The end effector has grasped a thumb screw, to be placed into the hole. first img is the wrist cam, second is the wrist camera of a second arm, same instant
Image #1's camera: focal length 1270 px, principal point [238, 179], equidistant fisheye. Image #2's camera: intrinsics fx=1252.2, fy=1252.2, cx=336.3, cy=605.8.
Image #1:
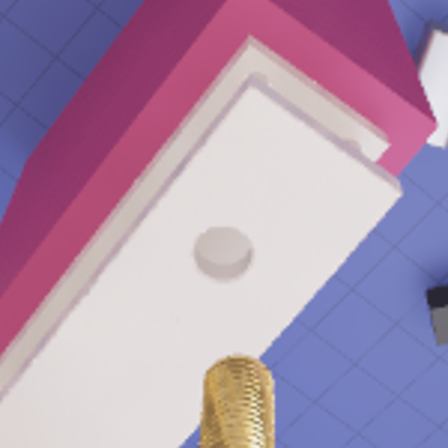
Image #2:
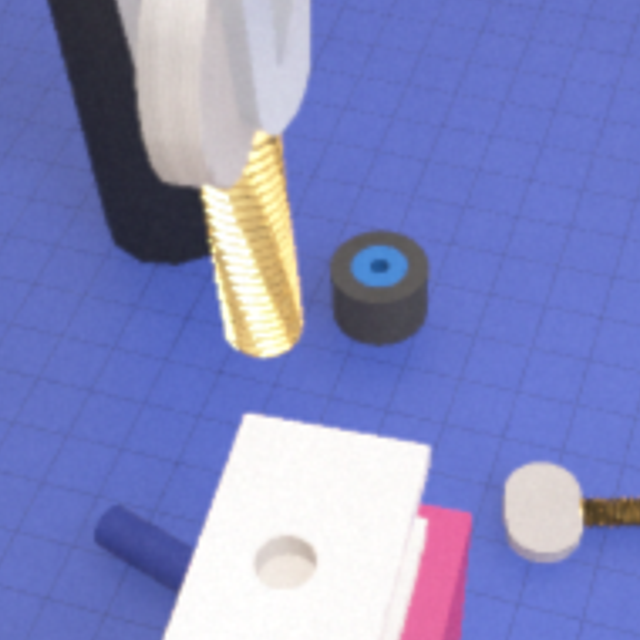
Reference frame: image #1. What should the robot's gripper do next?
Move the thumb screw 3 mm left and 4 mm to the far side. Then push it straight in.
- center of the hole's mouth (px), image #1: [222, 254]
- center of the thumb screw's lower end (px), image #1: [238, 382]
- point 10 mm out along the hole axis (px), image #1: [221, 281]
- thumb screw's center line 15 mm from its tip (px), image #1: [236, 443]
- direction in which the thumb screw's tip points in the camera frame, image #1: [0.01, -0.38, 0.92]
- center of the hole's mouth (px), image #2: [284, 560]
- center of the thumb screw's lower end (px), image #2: [265, 330]
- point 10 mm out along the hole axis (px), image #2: [279, 526]
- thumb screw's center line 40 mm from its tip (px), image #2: [225, 62]
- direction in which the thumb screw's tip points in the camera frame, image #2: [0.05, 0.50, 0.86]
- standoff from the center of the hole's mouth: 49 mm
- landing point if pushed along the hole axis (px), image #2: [292, 534]
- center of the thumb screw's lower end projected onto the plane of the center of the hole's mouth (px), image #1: [239, 232]
